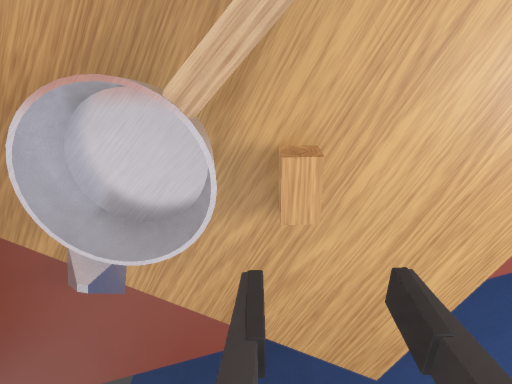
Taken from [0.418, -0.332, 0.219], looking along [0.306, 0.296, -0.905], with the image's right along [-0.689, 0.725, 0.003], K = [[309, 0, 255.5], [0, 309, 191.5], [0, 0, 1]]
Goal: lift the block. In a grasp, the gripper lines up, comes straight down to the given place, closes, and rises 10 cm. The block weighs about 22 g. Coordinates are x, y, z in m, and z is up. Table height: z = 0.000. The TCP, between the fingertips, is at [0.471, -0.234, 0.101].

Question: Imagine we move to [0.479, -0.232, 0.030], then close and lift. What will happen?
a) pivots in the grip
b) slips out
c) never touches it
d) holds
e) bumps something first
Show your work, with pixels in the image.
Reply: Open fingertips: [255, 223] and [341, 222]
Their height above the table: 0.030 m
Way in: clear.
Between the pads: nothing. They close 0.004 m short of it.
Answer: c
